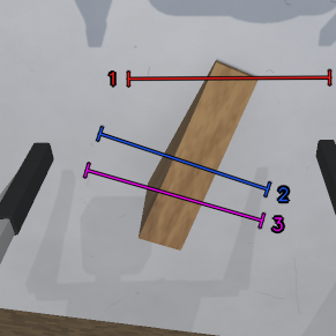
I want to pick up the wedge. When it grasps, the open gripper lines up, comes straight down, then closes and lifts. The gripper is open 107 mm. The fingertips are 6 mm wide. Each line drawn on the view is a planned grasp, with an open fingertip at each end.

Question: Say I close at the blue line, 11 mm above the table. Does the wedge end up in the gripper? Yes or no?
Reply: Yes
